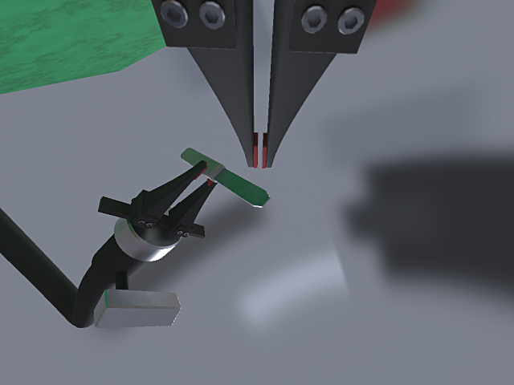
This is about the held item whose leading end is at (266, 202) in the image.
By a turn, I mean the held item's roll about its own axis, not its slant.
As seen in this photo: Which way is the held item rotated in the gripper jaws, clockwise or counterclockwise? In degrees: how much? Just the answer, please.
18° clockwise

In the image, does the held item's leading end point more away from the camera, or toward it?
toward

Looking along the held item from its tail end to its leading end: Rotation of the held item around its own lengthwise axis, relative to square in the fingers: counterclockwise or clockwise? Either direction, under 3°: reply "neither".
counterclockwise
